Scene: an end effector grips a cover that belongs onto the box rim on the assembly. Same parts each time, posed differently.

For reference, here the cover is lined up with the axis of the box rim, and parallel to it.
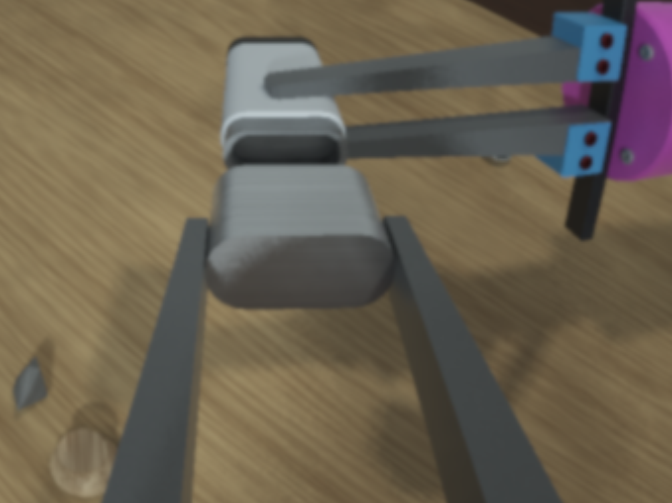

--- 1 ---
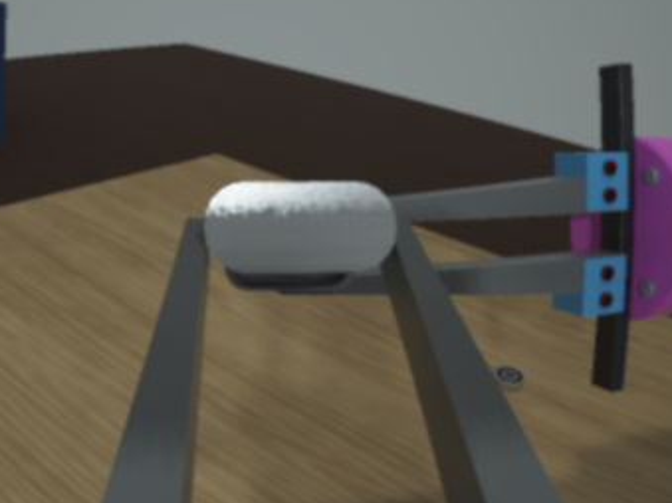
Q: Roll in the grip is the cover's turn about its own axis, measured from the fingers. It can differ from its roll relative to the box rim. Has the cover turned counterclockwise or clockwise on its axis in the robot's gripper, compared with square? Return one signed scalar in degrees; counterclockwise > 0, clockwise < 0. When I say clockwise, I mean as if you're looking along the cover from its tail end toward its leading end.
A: 0

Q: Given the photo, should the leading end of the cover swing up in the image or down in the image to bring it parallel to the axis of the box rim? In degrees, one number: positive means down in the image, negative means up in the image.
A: -10

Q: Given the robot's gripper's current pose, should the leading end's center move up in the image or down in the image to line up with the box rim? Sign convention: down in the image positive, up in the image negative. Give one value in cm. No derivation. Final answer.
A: +0.69

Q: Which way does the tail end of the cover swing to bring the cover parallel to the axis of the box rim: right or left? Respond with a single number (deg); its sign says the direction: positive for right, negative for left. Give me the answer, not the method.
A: 0

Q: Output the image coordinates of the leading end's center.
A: (291, 236)

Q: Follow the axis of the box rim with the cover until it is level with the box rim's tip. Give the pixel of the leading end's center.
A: (288, 232)

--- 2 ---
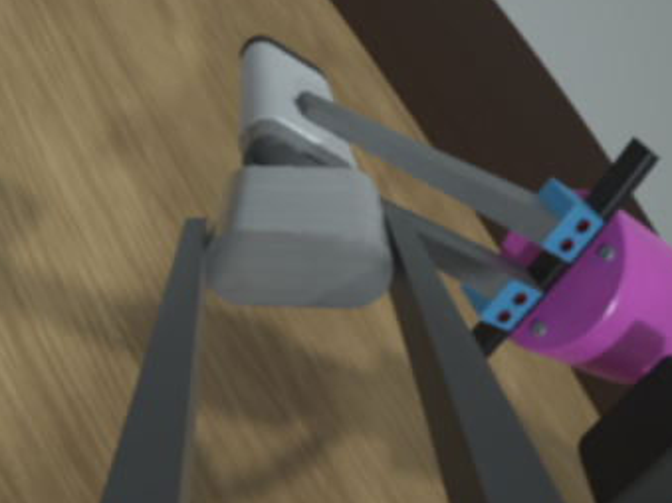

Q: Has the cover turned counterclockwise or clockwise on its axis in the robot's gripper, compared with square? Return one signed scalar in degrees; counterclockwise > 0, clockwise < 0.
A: 0

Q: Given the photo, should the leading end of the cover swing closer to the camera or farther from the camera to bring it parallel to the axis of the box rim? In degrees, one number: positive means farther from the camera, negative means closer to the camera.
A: -3

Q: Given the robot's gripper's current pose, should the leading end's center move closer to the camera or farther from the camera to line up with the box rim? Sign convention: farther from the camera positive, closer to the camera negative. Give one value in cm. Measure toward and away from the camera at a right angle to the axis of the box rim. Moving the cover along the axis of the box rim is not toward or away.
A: +0.17

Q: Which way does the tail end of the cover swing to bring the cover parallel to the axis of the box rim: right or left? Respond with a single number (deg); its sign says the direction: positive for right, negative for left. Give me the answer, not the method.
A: +4

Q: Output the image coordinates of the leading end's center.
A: (299, 200)

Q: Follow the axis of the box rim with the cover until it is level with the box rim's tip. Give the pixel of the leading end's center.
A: (295, 173)

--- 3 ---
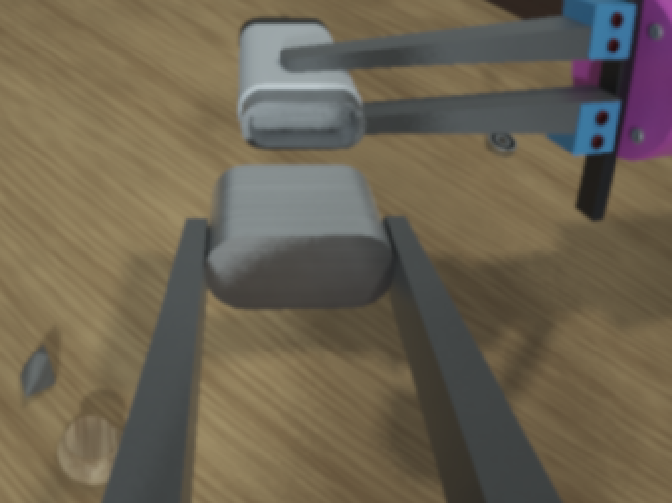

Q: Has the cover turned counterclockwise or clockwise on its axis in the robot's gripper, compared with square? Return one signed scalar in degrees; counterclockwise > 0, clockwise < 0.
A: 0

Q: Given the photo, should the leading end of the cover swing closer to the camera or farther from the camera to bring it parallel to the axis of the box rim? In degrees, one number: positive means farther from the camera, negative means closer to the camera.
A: 0

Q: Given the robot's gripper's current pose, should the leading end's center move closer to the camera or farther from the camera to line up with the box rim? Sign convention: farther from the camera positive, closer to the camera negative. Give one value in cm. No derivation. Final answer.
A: -0.52

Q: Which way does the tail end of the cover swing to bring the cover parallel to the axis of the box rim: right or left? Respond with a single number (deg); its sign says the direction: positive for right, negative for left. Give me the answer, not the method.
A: 0

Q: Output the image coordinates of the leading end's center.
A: (291, 198)

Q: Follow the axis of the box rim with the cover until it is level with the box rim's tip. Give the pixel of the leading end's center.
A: (285, 150)

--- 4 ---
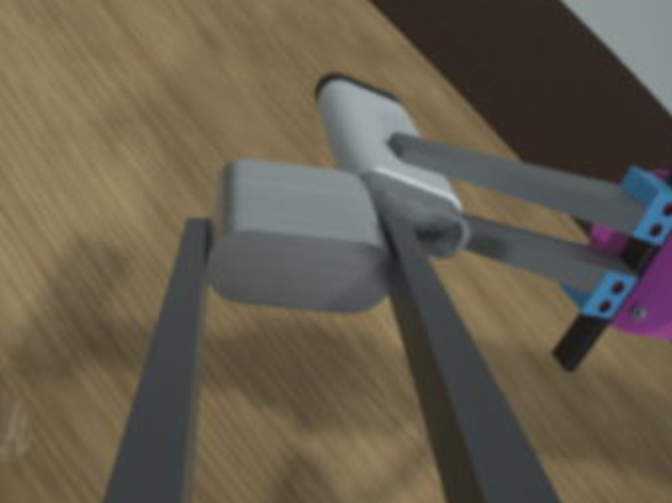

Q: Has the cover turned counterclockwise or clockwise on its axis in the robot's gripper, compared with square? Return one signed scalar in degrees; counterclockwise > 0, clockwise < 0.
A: -9

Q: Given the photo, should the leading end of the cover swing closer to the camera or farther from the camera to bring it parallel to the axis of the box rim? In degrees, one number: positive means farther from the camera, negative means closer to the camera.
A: +1

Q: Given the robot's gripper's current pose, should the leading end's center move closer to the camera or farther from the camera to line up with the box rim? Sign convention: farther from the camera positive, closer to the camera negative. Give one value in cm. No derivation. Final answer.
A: +2.05

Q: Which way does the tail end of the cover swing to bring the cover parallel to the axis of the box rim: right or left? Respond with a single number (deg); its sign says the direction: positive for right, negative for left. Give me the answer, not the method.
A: -1

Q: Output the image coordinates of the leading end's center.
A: (289, 197)

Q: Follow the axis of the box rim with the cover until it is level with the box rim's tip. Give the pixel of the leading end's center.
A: (287, 177)

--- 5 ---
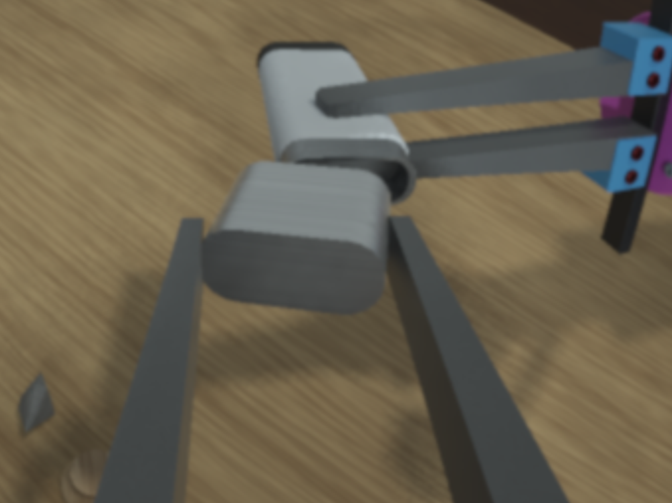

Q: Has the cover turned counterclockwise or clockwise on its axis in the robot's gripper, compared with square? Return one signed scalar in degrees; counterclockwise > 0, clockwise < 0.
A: 0

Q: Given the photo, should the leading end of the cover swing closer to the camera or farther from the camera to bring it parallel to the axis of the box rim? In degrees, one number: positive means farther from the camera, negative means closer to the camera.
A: -6

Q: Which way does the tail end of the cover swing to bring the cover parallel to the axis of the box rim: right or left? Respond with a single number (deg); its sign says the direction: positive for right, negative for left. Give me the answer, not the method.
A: +14

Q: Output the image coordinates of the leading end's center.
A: (311, 198)

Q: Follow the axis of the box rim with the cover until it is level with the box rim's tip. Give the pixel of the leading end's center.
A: (307, 183)

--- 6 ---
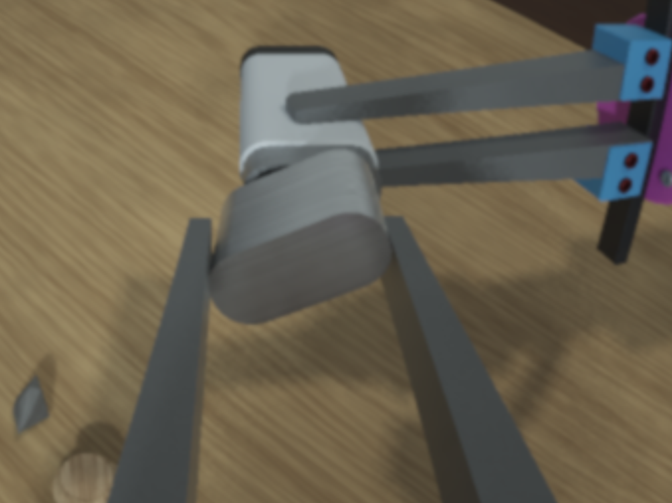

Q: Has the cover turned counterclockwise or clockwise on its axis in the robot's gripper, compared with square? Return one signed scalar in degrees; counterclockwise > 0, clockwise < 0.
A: +25

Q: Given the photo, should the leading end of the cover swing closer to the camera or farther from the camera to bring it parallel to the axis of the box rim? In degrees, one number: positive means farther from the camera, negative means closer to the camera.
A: -3

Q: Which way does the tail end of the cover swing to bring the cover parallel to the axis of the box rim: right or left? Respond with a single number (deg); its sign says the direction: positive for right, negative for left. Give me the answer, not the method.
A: +3

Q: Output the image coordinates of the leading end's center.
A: (297, 199)

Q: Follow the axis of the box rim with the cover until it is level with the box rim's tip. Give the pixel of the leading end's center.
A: (296, 193)

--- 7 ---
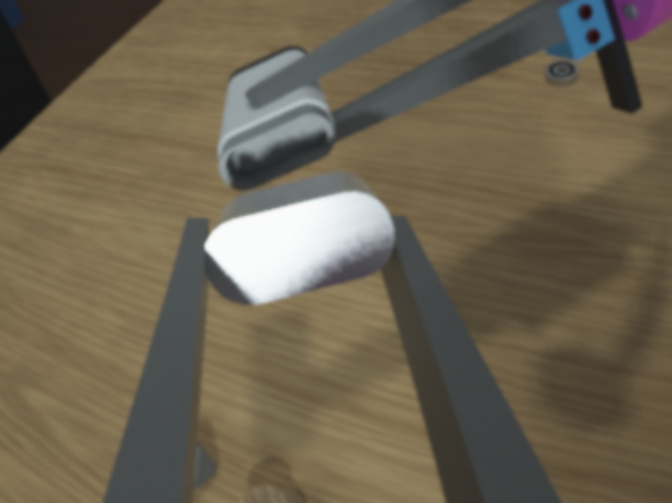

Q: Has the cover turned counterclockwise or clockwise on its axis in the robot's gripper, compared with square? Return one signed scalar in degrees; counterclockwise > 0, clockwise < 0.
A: +14

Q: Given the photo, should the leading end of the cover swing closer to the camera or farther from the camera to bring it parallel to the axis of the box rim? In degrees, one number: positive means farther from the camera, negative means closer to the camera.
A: -13

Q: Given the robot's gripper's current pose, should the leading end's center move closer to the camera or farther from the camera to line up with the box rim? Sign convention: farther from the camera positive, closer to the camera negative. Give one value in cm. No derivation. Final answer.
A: -0.52

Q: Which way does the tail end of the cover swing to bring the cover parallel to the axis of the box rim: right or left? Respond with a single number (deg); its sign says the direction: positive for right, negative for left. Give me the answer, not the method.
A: +1

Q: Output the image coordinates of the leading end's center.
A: (296, 217)

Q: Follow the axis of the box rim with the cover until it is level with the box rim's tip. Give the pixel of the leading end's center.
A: (290, 172)
